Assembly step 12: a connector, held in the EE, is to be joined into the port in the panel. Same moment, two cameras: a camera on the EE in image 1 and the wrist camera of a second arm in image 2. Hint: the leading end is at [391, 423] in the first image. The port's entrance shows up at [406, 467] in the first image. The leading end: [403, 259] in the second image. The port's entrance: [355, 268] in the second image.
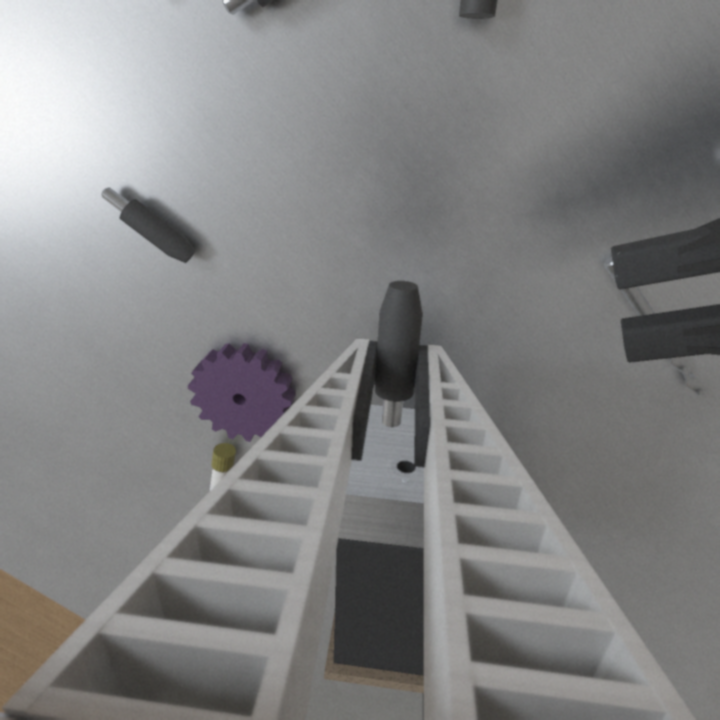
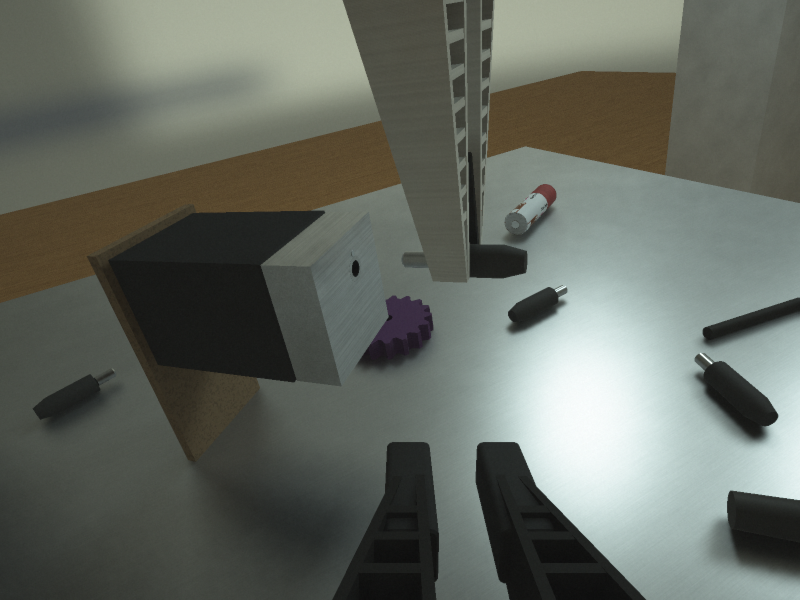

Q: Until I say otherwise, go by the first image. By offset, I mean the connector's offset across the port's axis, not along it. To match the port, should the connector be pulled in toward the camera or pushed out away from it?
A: Pushed out

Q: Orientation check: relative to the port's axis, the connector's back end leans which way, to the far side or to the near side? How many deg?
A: 0°
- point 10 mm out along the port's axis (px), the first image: [409, 440]
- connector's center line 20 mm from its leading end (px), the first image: [396, 361]
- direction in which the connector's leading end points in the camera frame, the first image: [-0.04, 0.88, 0.48]
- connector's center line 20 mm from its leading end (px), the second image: [460, 260]
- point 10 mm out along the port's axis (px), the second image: [381, 269]
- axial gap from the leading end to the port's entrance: 16.1 mm
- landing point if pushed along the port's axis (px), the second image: [361, 258]
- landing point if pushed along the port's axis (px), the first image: [387, 467]

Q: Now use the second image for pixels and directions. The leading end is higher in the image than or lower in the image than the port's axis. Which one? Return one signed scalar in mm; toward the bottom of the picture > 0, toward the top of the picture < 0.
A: -3.5

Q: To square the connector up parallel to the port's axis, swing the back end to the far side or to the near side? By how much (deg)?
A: 0°
